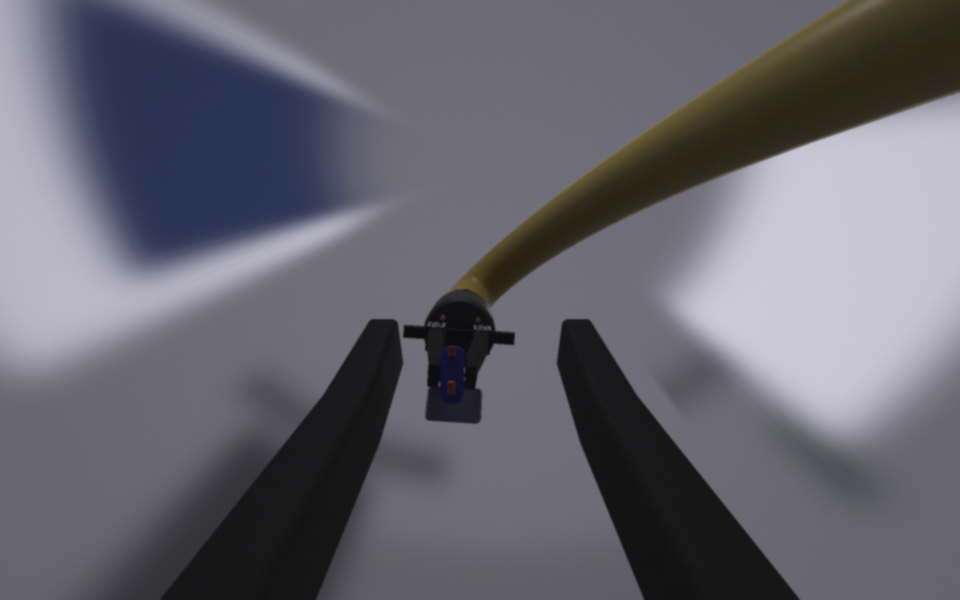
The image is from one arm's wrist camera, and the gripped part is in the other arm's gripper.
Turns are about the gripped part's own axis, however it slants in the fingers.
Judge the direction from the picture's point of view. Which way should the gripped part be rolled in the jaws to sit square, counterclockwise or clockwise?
clockwise

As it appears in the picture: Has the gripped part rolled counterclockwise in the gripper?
yes

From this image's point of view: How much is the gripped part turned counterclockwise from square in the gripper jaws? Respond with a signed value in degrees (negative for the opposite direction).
3

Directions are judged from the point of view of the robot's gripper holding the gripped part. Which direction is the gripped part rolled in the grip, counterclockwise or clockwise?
clockwise

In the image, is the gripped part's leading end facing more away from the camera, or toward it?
toward
